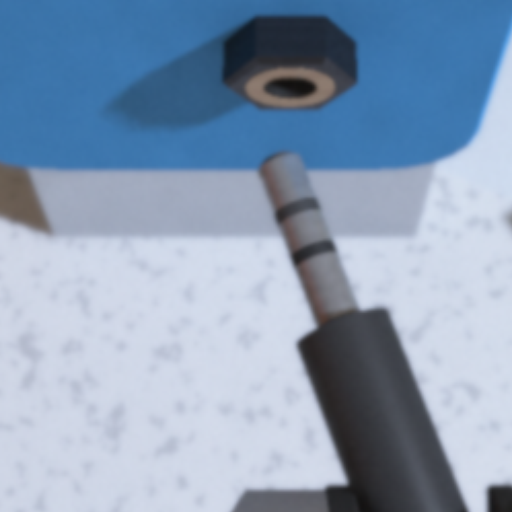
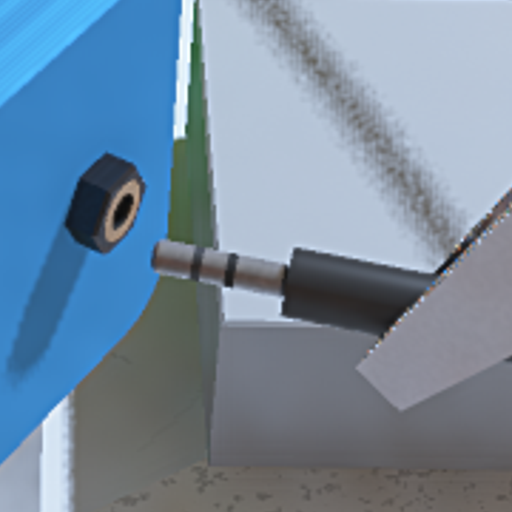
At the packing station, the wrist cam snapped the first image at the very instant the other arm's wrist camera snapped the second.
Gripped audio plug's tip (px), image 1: (276, 158)
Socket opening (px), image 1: (290, 87)
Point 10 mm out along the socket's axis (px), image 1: (290, 212)
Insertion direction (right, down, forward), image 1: [0.00, -0.92, 0.39]
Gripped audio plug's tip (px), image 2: (153, 255)
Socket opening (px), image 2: (122, 211)
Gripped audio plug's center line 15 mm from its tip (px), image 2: (297, 283)
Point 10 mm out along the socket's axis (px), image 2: (205, 248)
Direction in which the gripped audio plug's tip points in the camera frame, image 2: [-0.96, -0.19, 0.18]
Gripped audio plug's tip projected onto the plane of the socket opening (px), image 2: (115, 238)
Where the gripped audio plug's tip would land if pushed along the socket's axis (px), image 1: (276, 103)

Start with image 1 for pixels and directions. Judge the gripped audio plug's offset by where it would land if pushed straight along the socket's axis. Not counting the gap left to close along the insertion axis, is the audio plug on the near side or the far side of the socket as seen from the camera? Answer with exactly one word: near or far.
far

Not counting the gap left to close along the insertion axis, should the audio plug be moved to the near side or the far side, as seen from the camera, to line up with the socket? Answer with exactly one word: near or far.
near

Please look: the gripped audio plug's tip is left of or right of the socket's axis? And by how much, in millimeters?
1 mm left

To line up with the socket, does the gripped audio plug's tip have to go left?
No

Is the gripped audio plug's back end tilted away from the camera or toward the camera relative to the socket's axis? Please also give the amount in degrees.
2° away
